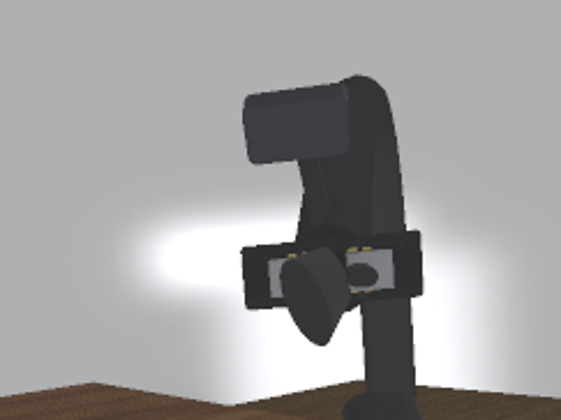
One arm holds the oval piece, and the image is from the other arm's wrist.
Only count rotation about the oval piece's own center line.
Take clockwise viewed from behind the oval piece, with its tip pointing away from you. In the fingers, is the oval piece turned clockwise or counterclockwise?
Clockwise
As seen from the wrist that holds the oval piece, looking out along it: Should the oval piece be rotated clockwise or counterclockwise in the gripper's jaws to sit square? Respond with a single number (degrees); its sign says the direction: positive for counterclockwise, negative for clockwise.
+20
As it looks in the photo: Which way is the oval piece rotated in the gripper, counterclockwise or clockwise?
Counterclockwise
